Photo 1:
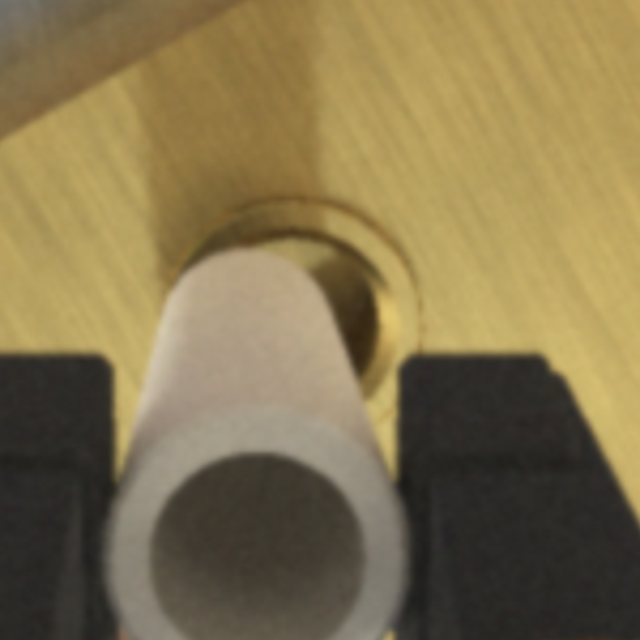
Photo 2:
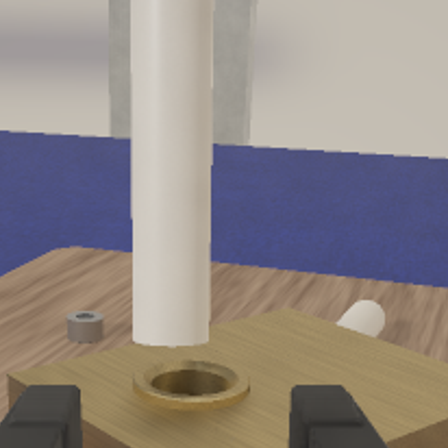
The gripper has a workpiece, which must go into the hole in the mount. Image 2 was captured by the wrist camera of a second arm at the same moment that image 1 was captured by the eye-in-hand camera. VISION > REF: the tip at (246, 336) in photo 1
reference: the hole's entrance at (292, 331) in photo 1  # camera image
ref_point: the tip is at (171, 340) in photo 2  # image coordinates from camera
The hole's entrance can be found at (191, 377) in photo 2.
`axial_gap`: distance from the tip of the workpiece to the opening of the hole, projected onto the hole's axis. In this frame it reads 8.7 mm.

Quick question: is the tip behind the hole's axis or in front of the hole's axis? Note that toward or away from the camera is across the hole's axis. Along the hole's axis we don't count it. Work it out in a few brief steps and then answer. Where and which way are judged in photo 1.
Photo 1: tip at (246, 336), hole at (292, 331)
Photo 2: tip at (171, 340), hole at (191, 377)
Let g be the gap along the axis, d the offset away from photo 1's camera, and s the offset to the right in photo 1
s ≈ -4.8 mm
In photo 1 it looks 0.3 mm out along the axis: 0.28 g + 0.96 d + 0.03 s = 0.3
In photo 2 it looks 8.5 mm out along the axis: 0.93 g - 0.36 d + 0.08 s = 8.5
Solving: g = 8.7 mm, d = -2.1 mm
Answer: in front
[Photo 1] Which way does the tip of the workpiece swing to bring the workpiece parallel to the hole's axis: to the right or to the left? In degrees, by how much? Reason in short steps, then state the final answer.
Tip at (246, 336)
50 mm back along its center line: (249, 399)
If it were straight, that would be at (244, 500)
The difference has a component of 7.0 px to the right
At about 11.75 px/mm, that's 7.0 / 11.75 = 0.6 mm
Its back end leans asin(0.6 / 50) = 1° that way, so its tip points to the left
Answer: 1° right
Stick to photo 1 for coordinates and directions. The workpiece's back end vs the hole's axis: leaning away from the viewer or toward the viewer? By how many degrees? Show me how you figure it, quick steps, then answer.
If it were straight, the workpiece would be seen about 16° from end-on
It's seen about 6° from end-on
Its back end leans 16 - 6 = 10° toward the viewer, so its tip points away from the viewer
Answer: 10° toward
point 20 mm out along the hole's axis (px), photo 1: (294, 387)
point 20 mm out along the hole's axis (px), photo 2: (194, 295)
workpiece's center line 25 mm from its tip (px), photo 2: (171, 231)
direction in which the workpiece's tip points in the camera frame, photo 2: [-0.01, 0.97, 0.26]
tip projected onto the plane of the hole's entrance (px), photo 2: (170, 374)
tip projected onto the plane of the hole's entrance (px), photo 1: (246, 313)
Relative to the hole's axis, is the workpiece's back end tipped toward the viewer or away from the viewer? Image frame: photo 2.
away
